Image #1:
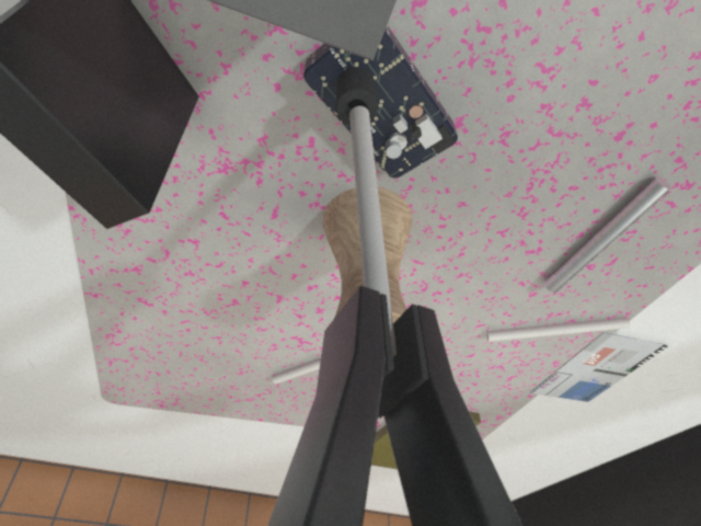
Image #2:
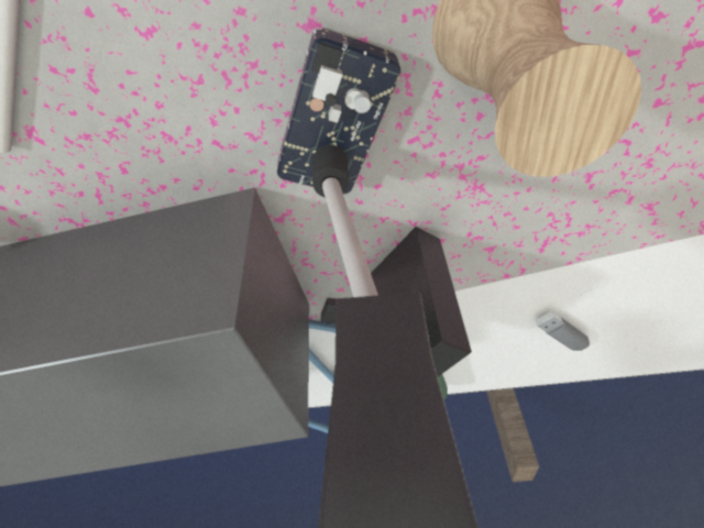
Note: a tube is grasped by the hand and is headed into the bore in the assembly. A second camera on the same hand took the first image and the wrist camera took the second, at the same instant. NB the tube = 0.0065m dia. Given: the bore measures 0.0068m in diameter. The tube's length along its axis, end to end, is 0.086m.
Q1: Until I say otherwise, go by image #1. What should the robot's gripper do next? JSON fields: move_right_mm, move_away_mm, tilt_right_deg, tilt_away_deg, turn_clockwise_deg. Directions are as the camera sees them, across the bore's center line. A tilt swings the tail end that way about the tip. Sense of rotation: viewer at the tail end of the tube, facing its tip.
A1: {"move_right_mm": -0.8, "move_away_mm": -0.6, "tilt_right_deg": -2, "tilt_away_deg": -10, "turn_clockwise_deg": 0}
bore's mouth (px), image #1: (356, 109)
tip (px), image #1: (359, 114)
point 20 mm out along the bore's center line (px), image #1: (357, 142)
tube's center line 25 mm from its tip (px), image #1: (364, 168)
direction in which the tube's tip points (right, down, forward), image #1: [-0.06, -0.84, 0.54]
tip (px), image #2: (331, 185)
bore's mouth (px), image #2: (331, 184)
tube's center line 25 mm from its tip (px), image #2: (341, 219)
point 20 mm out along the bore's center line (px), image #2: (332, 217)
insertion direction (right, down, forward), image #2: [-0.06, -0.71, 0.71]
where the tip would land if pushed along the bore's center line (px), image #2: (330, 182)
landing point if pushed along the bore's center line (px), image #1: (359, 110)
